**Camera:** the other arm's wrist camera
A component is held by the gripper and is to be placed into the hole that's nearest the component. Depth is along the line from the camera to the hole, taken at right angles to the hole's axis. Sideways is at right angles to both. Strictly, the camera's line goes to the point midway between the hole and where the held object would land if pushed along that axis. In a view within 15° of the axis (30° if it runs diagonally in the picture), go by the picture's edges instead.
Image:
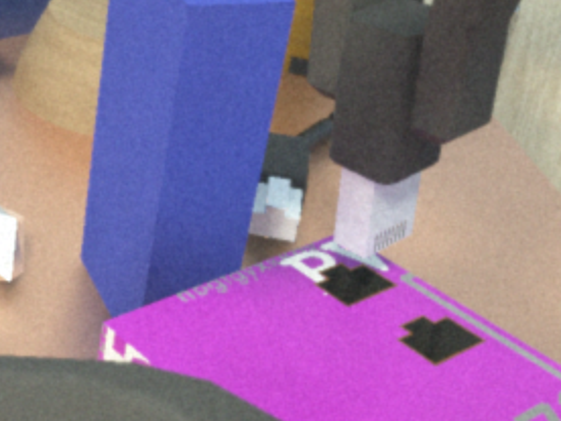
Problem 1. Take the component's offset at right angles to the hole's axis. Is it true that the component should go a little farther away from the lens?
No

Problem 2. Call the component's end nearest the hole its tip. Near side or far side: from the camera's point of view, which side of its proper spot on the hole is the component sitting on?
Far side

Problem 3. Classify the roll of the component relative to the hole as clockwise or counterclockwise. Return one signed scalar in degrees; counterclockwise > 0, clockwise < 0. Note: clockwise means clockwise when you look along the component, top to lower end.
0

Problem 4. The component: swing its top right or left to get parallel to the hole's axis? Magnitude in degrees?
6° right

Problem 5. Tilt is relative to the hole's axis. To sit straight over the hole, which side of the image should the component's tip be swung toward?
Left
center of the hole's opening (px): (355, 284)
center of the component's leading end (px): (372, 239)
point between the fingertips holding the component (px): (392, 112)
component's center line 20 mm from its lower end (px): (387, 132)
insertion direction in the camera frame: [-0.05, 0.84, 0.55]
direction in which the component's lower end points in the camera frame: [0.06, 0.84, 0.54]
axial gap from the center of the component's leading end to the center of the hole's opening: 7 mm
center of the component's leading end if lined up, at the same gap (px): (366, 248)
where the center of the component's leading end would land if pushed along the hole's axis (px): (362, 275)
